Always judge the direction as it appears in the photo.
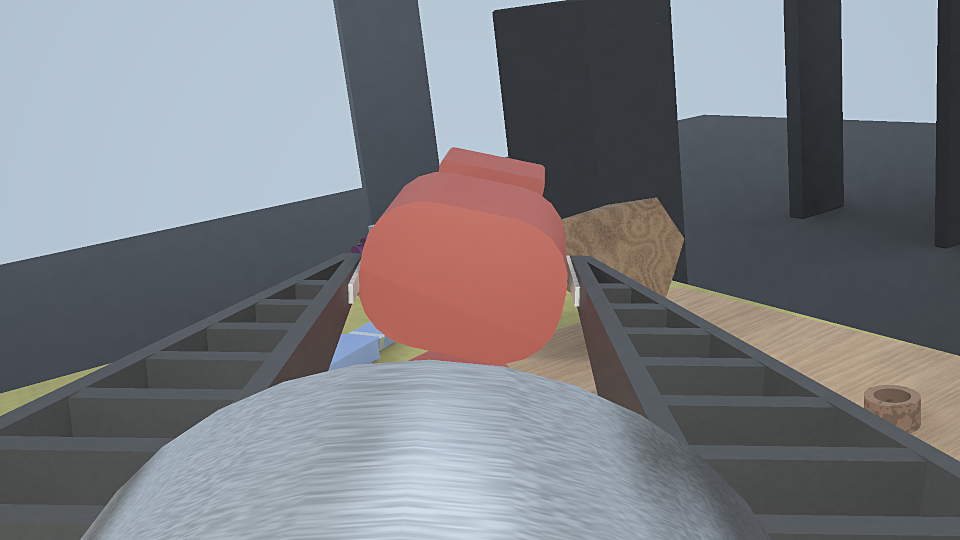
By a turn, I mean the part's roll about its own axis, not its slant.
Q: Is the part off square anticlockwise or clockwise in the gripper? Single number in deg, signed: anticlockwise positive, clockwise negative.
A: -10
